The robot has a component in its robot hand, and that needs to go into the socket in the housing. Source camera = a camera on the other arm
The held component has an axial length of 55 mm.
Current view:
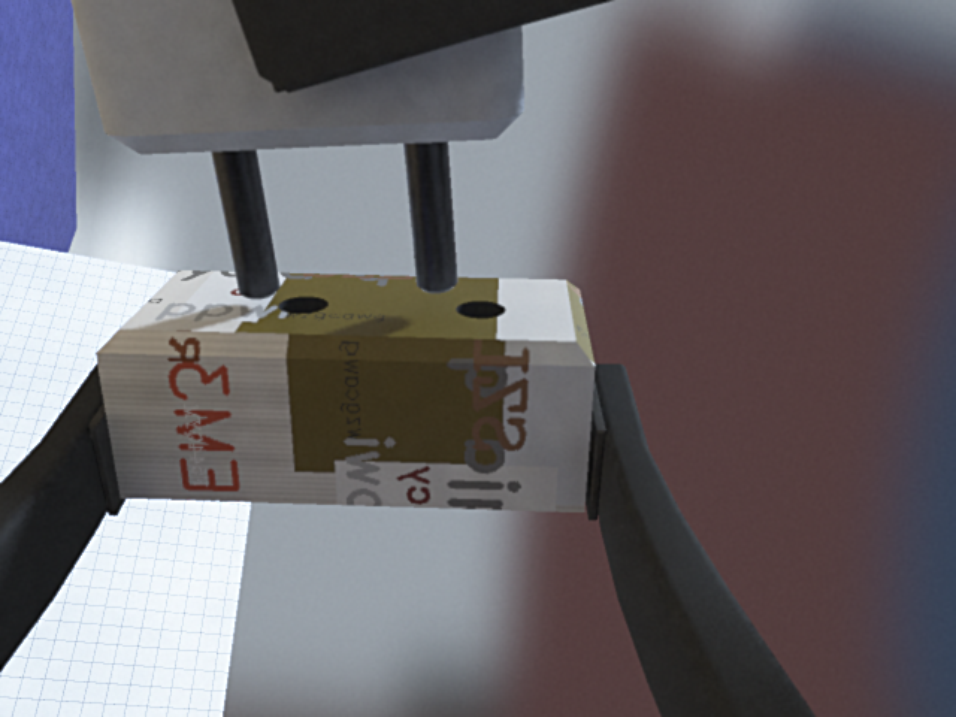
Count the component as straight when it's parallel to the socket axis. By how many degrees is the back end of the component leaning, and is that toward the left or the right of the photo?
5°, toward the left.
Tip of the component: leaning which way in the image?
Right
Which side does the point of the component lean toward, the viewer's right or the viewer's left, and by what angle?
The viewer's right, 5°
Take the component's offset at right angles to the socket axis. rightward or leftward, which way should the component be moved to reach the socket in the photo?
rightward
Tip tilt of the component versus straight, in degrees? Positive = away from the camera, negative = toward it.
+5°
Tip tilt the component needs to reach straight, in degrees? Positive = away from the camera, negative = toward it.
-5°
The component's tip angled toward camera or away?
away
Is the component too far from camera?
Yes
